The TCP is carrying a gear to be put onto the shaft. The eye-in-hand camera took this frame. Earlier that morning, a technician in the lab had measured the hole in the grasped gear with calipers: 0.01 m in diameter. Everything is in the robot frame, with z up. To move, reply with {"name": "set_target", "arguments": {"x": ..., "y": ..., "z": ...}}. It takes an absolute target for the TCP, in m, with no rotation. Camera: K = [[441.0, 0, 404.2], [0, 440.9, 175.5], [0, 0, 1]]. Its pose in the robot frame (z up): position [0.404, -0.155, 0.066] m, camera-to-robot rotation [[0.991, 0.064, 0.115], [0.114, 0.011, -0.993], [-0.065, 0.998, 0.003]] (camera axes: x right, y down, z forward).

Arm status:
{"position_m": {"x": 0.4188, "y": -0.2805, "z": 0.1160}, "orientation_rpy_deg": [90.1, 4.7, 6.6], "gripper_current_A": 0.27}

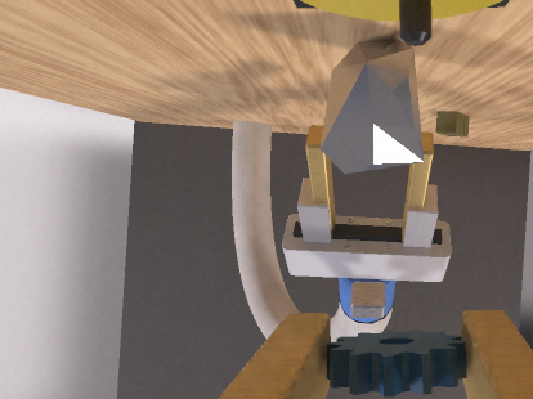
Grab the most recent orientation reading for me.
[90.1, 4.7, 6.6]
